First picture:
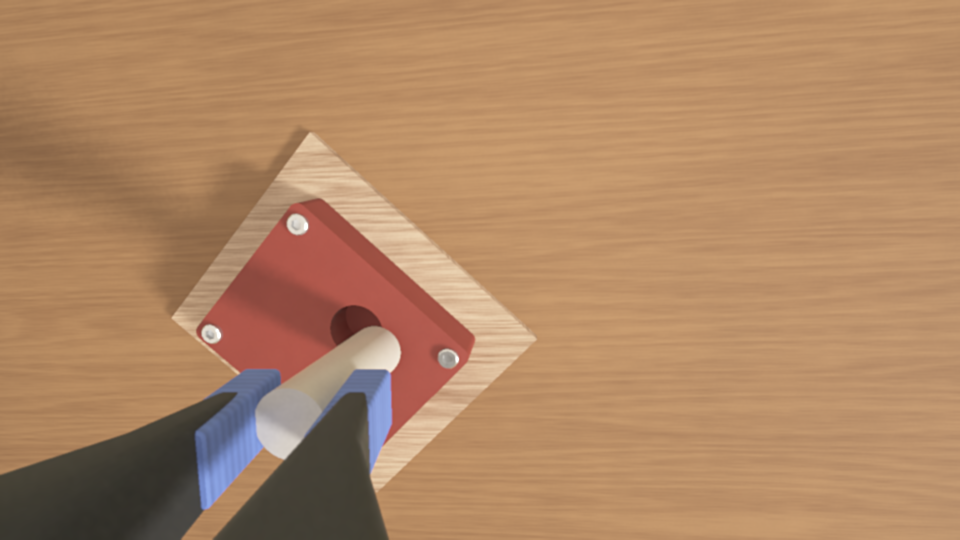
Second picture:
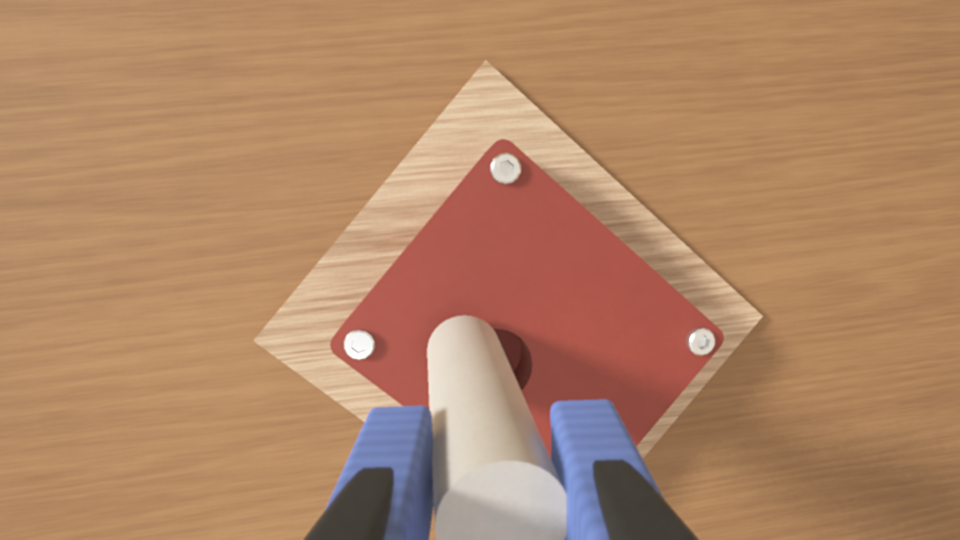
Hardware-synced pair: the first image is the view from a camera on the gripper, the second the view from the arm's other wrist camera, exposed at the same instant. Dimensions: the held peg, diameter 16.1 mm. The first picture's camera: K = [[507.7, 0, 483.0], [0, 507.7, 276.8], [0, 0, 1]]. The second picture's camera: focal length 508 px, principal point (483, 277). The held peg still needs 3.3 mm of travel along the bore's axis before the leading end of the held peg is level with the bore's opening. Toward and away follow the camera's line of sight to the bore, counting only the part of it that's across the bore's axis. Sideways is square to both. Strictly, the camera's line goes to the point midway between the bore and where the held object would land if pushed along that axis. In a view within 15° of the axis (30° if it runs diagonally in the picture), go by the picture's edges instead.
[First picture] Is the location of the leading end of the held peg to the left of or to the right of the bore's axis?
Right
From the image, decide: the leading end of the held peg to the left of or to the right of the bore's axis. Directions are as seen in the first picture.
Right
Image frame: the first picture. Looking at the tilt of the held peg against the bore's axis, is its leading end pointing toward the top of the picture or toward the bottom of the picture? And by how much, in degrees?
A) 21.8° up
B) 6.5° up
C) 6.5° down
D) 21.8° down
C
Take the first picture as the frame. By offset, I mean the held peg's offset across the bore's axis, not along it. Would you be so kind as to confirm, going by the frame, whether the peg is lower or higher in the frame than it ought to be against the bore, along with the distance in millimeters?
Lower, 5.2 mm
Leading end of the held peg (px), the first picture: (375, 351)
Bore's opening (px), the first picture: (356, 331)
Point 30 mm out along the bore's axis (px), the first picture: (315, 370)
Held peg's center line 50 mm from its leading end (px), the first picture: (301, 414)
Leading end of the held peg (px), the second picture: (463, 350)
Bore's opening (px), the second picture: (494, 366)
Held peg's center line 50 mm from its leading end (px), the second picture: (496, 493)
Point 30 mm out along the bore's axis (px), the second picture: (519, 415)
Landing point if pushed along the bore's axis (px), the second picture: (462, 346)
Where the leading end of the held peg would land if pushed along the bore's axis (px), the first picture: (379, 347)
